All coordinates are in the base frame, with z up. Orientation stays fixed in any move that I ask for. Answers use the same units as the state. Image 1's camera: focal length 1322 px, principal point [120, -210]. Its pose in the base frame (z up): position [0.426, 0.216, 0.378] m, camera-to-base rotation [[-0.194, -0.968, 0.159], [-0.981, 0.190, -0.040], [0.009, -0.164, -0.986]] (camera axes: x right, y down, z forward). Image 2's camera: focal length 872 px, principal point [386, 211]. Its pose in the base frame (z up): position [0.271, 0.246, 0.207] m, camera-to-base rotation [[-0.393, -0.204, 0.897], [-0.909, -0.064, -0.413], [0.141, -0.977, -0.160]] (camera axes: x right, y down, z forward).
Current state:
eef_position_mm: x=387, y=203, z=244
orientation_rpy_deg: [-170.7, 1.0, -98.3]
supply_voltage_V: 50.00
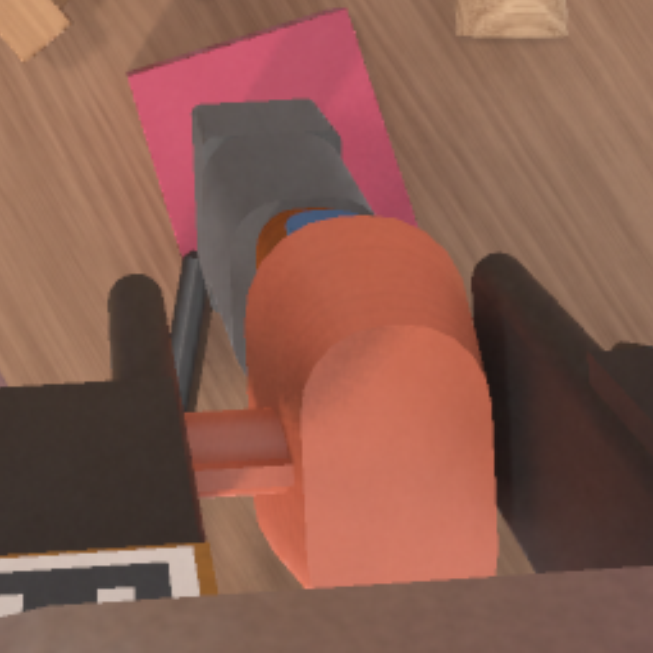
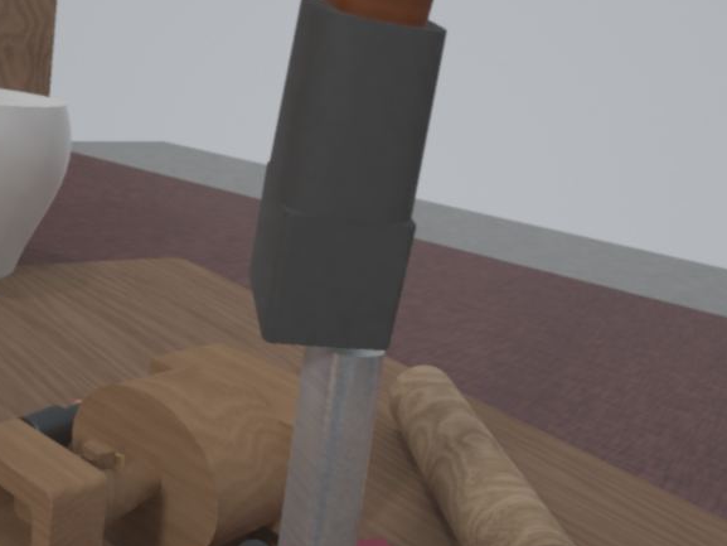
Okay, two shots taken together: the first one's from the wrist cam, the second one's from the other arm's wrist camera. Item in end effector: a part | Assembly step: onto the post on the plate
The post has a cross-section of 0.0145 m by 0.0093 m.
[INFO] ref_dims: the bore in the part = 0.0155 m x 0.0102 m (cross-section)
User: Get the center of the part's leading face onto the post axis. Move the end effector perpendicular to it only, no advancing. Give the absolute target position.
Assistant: x=384, y=199, z=244
